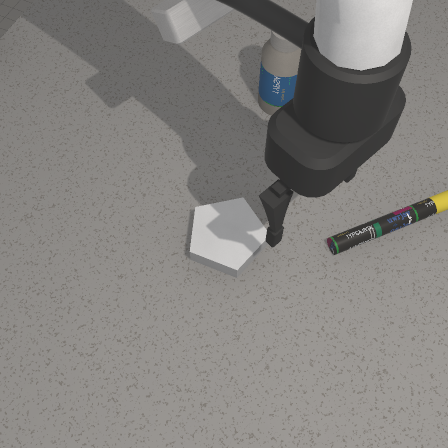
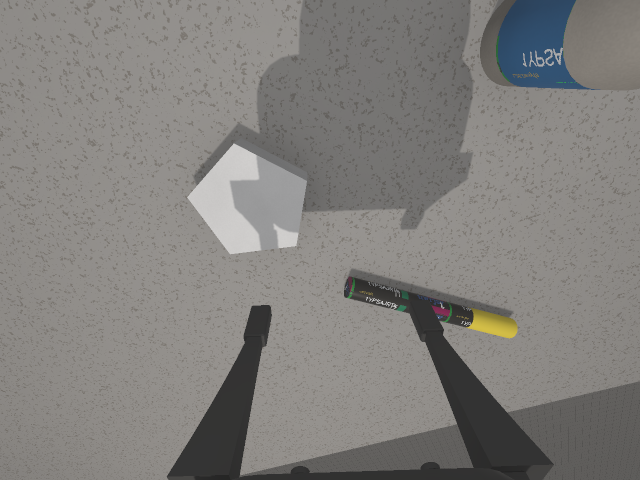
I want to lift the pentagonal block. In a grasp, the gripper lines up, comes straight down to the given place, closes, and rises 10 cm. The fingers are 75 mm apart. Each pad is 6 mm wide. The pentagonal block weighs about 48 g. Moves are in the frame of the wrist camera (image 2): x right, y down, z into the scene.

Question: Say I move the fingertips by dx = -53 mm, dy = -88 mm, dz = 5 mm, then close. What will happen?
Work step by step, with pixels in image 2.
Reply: Open fingertips: (178, 150) and (311, 146)
Their height above the table: 7 mm
Way in: clear.
The fingers overlap it by 10 mm from their tips.
They meet a corner or a slope.
That's too steep for friction to hold.
Answer: It slips out as the fingers close.
